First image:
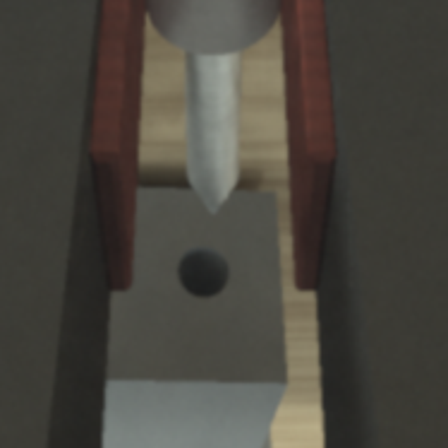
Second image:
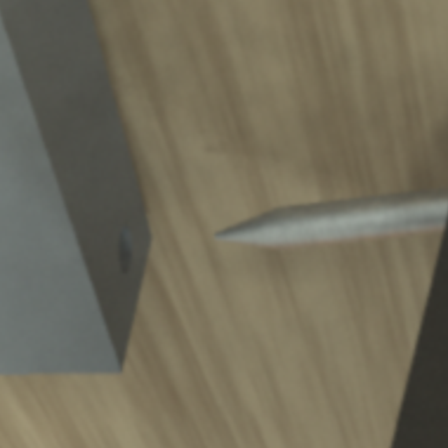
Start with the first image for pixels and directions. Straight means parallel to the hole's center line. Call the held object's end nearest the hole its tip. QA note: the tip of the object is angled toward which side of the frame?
Right
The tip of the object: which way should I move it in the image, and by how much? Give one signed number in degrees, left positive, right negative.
6°
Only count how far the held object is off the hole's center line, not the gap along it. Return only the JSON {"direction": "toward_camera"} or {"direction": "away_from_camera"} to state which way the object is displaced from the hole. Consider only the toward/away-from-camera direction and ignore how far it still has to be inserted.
{"direction": "away_from_camera"}
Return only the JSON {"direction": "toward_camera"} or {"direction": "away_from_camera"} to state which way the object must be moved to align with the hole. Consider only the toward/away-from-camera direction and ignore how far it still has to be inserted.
{"direction": "toward_camera"}
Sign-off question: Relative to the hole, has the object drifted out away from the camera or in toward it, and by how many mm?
Out away from the camera, 1.6 mm
